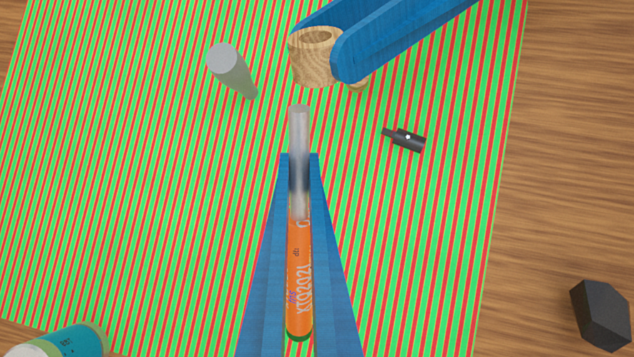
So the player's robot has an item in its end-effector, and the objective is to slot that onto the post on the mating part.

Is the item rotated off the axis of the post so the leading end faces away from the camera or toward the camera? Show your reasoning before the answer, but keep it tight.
If it were straight, the item would be seen about 71° from end-on
It's seen about 63° from end-on
Its back end leans 71 - 63 = 8° toward the camera, so its leading end points away from the camera
Final answer: away
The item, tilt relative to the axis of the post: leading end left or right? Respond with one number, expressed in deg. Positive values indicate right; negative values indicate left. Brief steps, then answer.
Leading end at [318, 75]
10 mm back along its center line: [316, 51]
If it were straight, that would be at [319, 50]
The difference has a component of 3.0 px left
At about 2.58 px/mm, that's 3.0 / 2.58 = 1.2 mm
Its back end leans asin(1.2 / 10) = 7° that way, so its leading end points right
Final answer: 7
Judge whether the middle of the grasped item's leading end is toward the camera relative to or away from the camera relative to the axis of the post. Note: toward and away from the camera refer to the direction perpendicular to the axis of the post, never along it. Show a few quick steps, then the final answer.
Leading end at [318, 75], post at [299, 108]
Gap along the axis ≈ 11.2 mm
Pushed straight on, it lands at [318, 101]
Its miss has a component of 7.0 px away from the camera
Scale that way ≈ 0.98 px/mm
Offset = 7.0 / 0.98 = 7.1 mm
Final answer: away
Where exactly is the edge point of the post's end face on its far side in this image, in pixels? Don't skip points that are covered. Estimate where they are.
[299, 103]
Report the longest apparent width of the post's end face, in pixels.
22 px
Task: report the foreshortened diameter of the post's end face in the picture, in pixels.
9 px
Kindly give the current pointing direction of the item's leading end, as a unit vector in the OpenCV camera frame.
[0.12, 0.75, 0.65]
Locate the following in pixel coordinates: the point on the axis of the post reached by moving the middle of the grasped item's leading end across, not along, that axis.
[299, 81]
